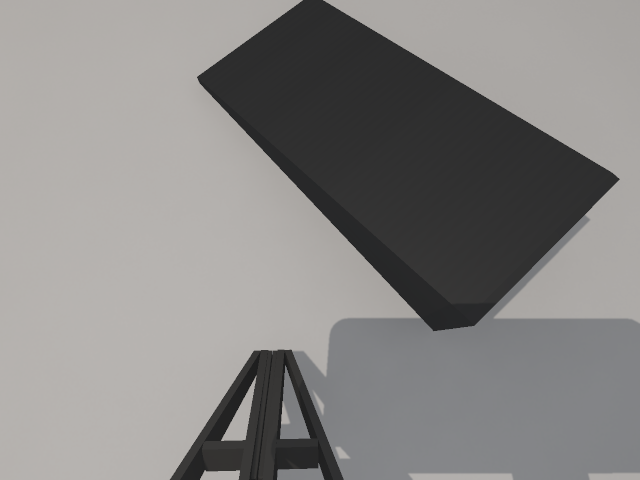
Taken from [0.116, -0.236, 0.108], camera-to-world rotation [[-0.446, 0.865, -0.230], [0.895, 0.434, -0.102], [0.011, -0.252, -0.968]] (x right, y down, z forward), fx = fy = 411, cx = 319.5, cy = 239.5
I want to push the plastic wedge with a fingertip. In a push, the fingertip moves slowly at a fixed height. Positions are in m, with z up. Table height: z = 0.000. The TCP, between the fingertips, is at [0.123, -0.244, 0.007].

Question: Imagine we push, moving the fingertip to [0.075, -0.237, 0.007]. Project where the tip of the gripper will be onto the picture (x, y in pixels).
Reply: [380, 198]

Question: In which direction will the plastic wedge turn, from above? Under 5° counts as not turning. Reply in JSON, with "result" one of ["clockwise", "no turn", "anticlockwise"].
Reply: {"result": "no turn"}

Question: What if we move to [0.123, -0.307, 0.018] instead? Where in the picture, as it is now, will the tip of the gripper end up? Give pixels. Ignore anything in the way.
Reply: [21, 228]
